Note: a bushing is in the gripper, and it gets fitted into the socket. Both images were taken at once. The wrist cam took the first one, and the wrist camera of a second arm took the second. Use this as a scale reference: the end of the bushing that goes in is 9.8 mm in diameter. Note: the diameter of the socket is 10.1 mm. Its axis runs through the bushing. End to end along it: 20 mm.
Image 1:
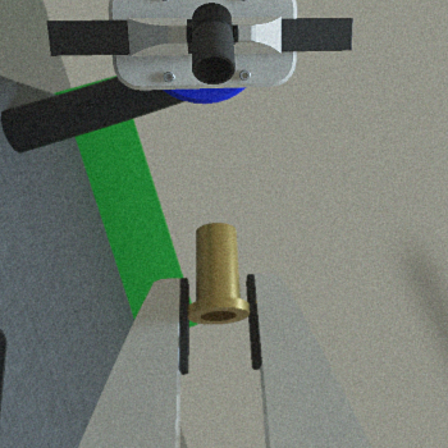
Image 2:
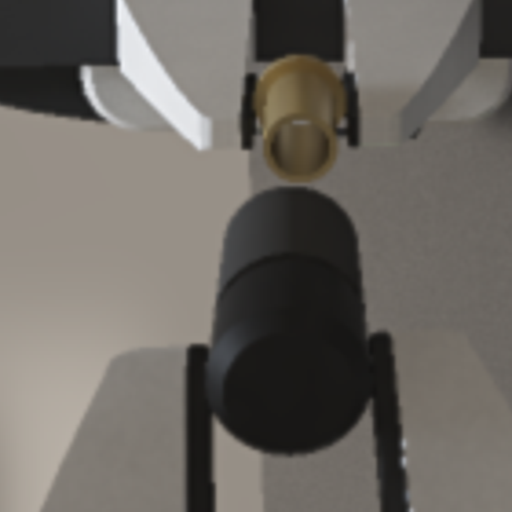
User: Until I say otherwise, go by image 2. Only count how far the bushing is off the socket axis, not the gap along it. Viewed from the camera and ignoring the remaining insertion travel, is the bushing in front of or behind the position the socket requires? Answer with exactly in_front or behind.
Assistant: behind
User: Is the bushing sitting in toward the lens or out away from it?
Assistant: out
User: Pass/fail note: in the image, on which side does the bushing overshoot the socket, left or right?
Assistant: Right
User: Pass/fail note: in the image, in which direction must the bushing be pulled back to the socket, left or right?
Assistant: Left
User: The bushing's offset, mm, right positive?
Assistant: 1.0 mm
